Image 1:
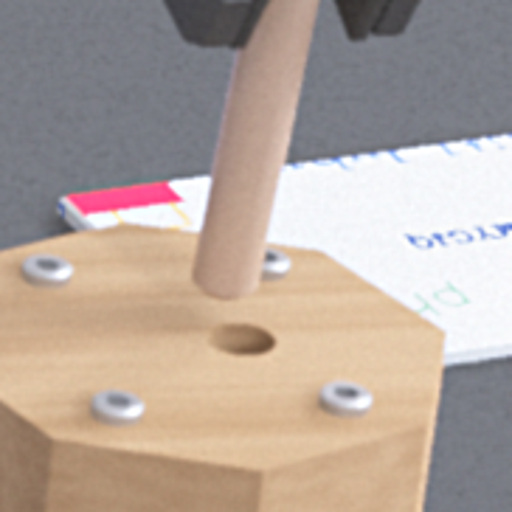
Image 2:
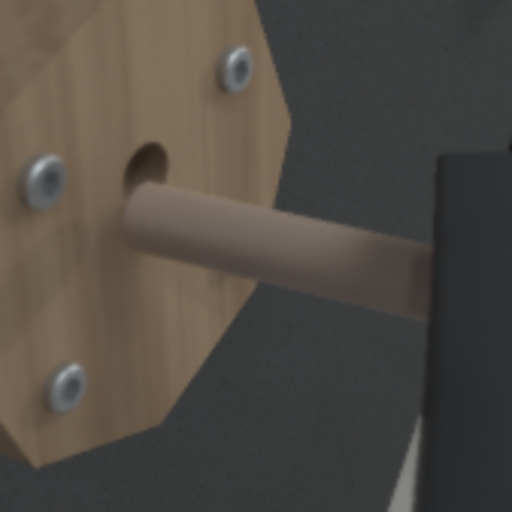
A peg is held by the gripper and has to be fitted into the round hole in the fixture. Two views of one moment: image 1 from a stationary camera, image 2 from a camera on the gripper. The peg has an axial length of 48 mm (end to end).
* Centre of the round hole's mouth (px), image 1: (240, 339)
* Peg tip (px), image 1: (222, 289)
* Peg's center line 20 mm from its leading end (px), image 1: (259, 110)
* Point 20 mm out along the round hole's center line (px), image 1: (264, 152)
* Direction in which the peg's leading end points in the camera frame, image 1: [-0.09, 0.82, 0.57]
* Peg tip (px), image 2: (132, 214)
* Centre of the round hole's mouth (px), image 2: (145, 176)
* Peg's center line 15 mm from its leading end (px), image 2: (277, 248)
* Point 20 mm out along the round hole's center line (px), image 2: (325, 235)
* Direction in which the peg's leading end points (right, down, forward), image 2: [-0.94, -0.20, 0.26]
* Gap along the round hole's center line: 3 mm
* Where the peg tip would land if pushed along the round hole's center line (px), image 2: (109, 206)
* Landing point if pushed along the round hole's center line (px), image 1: (219, 313)

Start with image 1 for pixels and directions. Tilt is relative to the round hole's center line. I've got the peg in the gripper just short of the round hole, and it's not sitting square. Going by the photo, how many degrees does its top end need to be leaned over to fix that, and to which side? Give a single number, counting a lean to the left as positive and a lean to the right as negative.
4°

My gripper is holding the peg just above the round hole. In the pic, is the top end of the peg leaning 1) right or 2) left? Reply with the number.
1

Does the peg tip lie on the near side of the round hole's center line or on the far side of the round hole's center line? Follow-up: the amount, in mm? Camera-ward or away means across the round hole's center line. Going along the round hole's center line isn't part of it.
5 mm to the far side

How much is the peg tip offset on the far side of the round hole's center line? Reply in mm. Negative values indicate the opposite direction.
+5

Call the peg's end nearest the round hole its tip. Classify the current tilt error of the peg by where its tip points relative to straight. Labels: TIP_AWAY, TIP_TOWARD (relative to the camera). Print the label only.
TIP_AWAY

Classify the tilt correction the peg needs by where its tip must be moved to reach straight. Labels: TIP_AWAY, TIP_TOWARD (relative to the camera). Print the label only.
TIP_TOWARD

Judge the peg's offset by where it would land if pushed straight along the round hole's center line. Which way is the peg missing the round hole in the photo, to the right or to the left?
It's missing it to the left.
